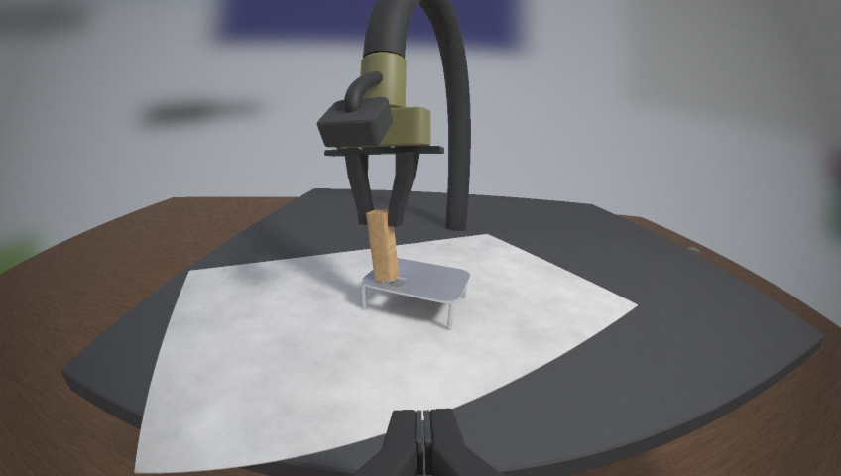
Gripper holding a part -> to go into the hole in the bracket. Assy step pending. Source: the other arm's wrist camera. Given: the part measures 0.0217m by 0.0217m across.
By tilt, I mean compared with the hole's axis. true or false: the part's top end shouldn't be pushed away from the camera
true

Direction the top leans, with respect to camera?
Away from the camera.

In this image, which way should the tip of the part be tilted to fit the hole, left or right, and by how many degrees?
Left, 8 degrees

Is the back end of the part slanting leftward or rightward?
It slants leftward.

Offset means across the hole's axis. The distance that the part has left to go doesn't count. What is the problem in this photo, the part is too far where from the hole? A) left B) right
A

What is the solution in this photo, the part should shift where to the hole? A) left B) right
B
